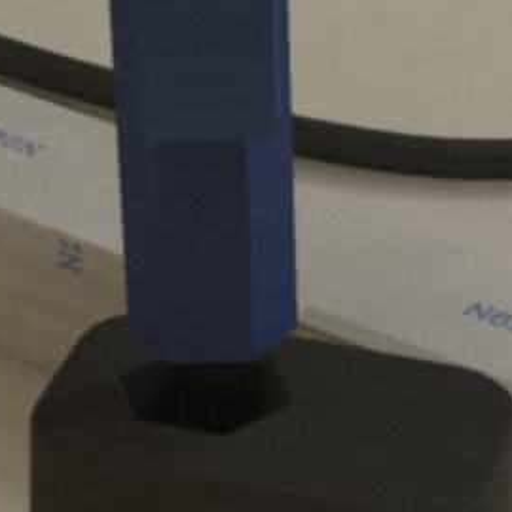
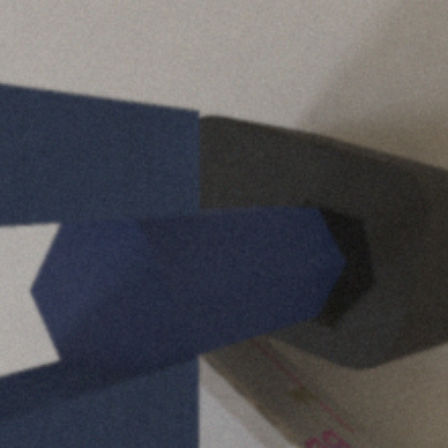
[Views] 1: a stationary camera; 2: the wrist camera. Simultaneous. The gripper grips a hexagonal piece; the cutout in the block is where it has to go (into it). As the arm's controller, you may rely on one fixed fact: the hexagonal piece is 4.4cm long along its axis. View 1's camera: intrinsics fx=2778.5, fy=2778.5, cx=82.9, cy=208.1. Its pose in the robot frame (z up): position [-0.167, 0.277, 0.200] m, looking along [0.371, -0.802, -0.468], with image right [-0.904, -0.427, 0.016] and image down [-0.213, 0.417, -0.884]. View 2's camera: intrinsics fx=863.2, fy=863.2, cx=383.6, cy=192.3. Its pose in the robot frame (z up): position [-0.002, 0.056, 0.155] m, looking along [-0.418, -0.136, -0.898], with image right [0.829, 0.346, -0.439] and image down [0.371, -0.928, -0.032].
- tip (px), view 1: (212, 327)
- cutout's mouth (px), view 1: (201, 385)
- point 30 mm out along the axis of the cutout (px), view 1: (211, 152)
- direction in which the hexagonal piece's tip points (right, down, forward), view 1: [0.06, 0.90, 0.42]
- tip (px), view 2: (289, 260)
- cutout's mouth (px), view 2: (321, 263)
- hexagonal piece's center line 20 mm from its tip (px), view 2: (218, 273)
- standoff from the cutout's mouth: 8.1 mm
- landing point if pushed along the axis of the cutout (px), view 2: (316, 259)
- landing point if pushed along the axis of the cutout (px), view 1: (210, 388)

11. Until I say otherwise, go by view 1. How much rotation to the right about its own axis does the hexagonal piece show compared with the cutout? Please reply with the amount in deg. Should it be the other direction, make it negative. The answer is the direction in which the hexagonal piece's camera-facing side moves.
15

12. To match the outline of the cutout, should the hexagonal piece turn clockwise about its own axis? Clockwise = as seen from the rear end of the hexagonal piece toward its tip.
yes

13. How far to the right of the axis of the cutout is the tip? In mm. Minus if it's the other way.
1.0

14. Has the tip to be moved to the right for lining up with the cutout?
no

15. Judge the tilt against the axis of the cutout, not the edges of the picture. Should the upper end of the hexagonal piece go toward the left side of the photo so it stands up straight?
No

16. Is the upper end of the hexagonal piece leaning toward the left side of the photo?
Yes

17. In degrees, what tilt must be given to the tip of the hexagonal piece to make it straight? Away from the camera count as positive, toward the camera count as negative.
+2°

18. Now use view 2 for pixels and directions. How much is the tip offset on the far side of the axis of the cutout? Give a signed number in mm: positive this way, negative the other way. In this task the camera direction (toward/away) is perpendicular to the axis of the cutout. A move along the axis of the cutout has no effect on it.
1.0

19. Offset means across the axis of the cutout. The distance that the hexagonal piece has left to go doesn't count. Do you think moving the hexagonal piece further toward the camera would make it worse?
No
